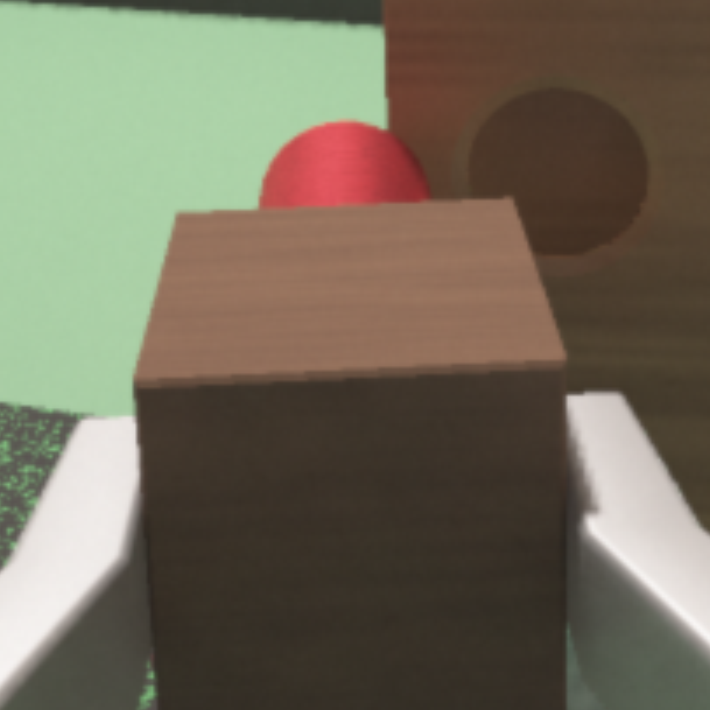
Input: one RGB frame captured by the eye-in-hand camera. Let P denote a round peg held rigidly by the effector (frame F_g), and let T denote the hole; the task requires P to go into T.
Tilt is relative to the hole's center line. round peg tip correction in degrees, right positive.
10
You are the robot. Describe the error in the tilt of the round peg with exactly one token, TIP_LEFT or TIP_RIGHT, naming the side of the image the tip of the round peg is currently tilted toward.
TIP_LEFT
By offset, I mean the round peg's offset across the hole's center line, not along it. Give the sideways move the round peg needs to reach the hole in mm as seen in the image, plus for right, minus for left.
+26.0 mm
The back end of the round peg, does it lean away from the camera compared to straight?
No
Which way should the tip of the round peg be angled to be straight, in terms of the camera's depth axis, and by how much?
Toward the camera, 3°
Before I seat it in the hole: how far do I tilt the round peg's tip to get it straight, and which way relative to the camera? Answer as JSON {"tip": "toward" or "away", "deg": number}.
{"tip": "toward", "deg": 3}
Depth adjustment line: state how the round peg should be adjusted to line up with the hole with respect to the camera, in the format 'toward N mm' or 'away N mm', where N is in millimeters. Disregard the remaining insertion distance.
toward 10.8 mm
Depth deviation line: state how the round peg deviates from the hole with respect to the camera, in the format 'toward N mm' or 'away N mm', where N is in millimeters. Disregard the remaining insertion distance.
away 10.8 mm
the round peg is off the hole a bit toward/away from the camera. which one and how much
away, 10.8 mm
